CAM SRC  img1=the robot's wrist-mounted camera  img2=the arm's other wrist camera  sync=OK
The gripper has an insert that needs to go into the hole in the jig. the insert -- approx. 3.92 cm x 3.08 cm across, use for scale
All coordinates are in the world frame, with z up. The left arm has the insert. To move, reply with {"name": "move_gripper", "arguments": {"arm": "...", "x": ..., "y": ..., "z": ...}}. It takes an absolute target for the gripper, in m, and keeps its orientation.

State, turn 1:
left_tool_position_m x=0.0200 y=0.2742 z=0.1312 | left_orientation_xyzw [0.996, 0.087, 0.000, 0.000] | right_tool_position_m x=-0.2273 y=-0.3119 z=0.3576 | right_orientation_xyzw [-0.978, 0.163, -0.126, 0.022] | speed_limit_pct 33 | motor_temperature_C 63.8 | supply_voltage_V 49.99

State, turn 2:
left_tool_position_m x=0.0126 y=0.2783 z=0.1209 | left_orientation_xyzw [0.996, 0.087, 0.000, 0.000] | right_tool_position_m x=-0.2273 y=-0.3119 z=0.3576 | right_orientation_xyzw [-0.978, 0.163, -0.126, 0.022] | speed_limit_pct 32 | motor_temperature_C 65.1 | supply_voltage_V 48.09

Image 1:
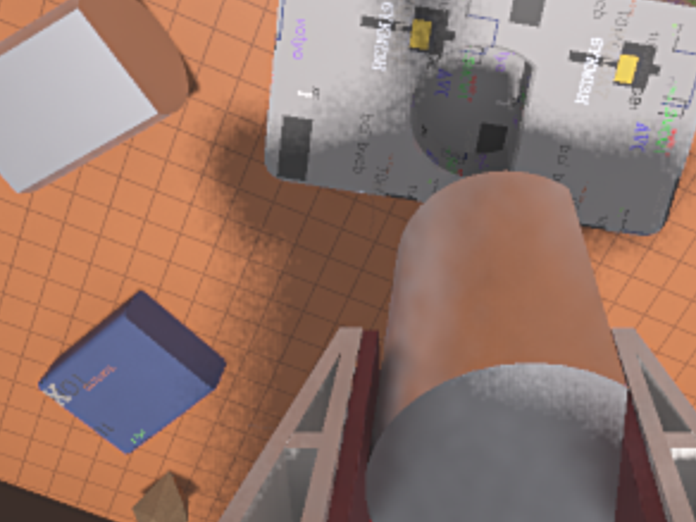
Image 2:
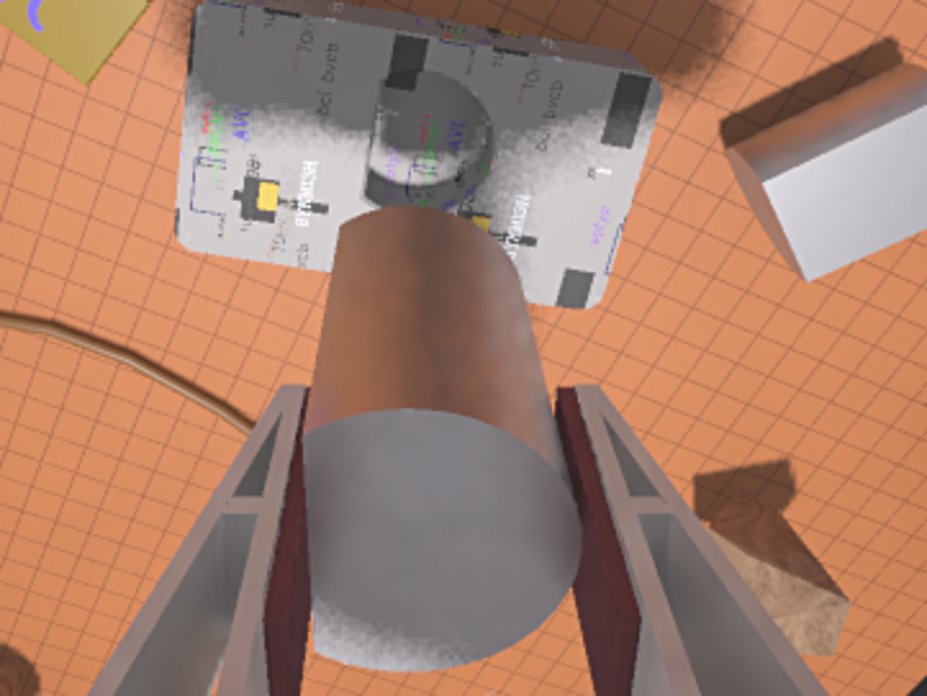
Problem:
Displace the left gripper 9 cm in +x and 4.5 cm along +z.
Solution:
{"name": "move_gripper", "arguments": {"arm": "left", "x": 0.1026, "y": 0.2783, "z": 0.1659}}
